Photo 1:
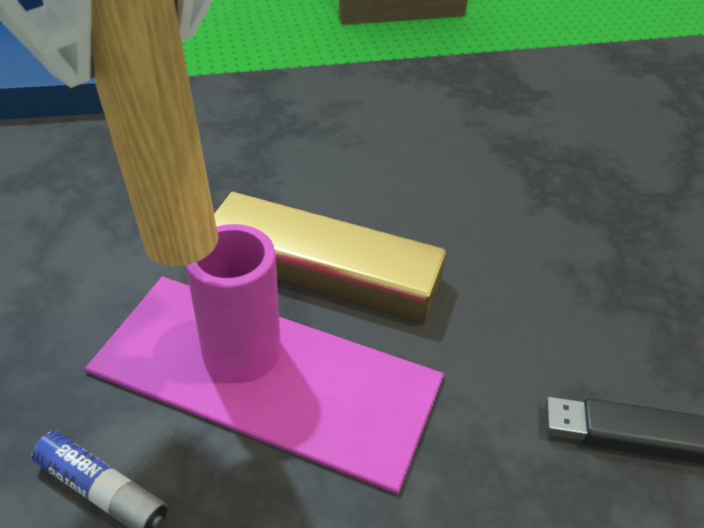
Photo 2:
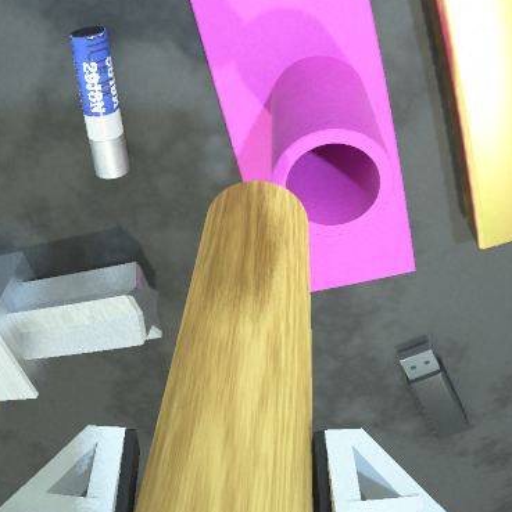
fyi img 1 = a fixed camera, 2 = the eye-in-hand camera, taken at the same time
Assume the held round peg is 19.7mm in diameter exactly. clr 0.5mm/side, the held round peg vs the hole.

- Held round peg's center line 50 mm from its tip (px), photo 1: (142, 81)
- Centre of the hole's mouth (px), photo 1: (230, 253)
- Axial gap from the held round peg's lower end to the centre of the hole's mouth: 15.5 mm
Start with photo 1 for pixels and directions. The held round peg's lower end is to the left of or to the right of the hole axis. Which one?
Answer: Left
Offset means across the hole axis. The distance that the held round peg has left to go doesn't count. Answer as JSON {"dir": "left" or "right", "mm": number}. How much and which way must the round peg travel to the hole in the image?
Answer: {"dir": "right", "mm": 12.8}
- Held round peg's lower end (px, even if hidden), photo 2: (257, 221)
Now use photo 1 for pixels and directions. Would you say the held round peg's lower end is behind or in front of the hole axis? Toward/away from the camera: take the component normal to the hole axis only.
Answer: In front
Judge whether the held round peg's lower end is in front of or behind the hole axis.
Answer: In front
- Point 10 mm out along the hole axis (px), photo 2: (337, 210)
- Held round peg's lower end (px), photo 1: (182, 243)
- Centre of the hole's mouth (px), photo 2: (333, 185)
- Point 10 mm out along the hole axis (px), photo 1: (227, 228)
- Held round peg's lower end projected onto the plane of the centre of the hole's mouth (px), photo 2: (259, 182)
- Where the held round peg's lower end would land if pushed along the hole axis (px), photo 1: (189, 282)
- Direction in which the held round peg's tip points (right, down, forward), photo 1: [0.00, 0.70, 0.71]
